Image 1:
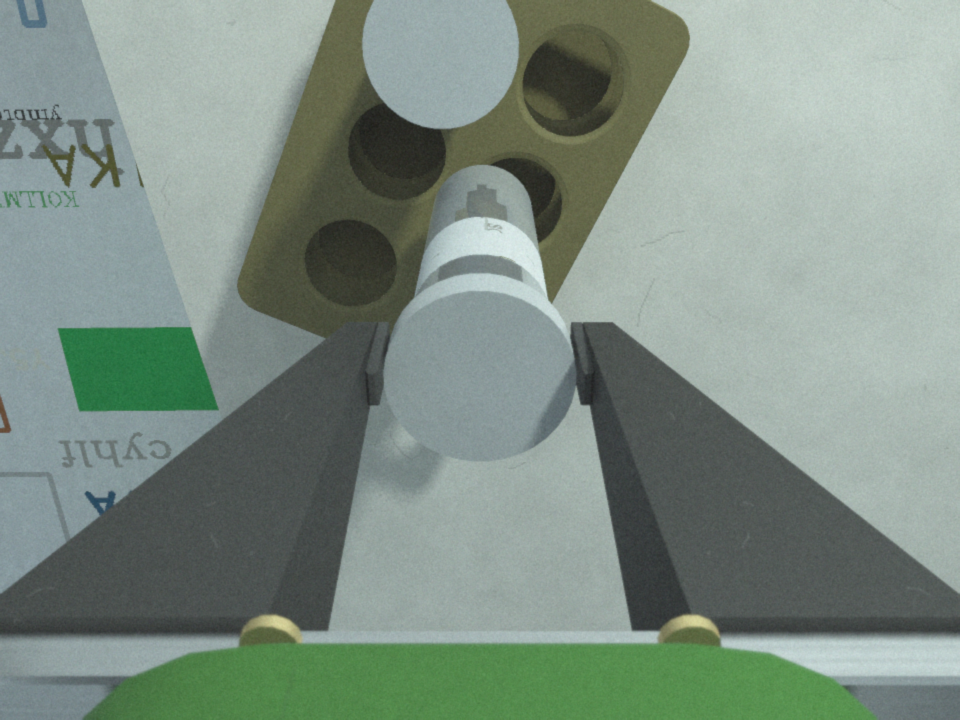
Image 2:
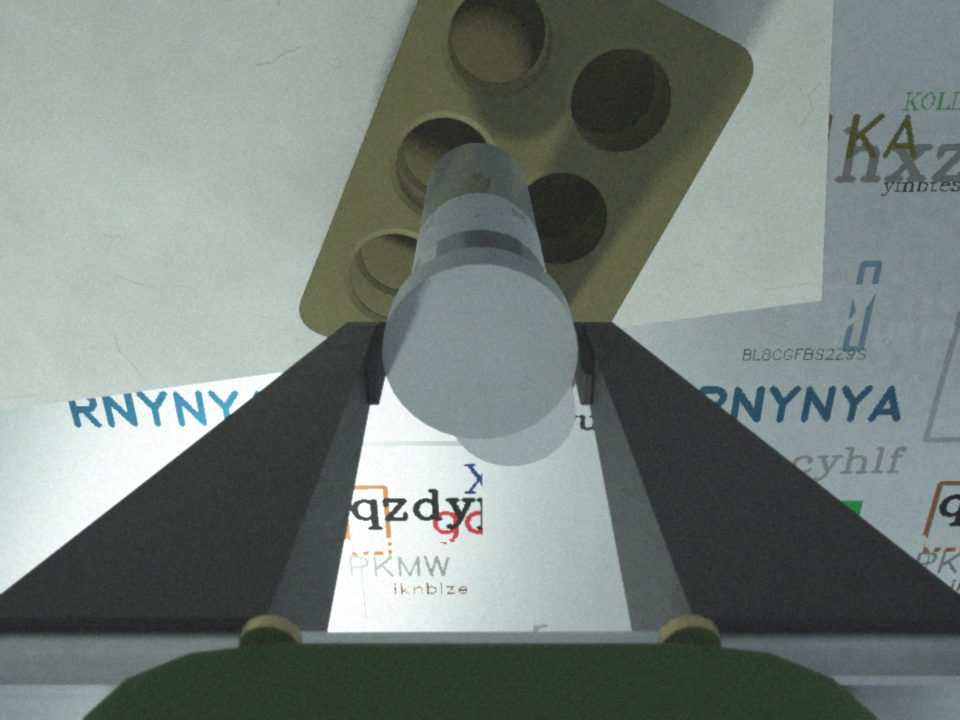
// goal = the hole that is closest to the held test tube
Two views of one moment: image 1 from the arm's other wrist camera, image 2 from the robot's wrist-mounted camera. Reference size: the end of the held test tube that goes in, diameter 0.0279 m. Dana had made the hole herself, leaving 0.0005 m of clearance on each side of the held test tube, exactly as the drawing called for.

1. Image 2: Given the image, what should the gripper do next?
Move the held test tube 0.0097 m left and 0.0027 m toward the top of the picture. Then push it straight in.
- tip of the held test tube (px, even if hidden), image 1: [482, 213]
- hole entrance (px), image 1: [514, 206]
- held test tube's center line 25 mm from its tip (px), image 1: [482, 241]
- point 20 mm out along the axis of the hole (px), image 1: [517, 226]
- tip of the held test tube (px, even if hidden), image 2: [477, 192]
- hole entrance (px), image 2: [444, 168]
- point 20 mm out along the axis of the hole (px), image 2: [441, 185]
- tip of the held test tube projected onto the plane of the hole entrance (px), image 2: [477, 177]
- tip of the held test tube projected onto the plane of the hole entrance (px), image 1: [482, 197]
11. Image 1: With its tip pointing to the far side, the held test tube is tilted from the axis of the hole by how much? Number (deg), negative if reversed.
0
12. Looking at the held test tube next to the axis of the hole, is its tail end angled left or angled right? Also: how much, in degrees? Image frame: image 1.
0 deg
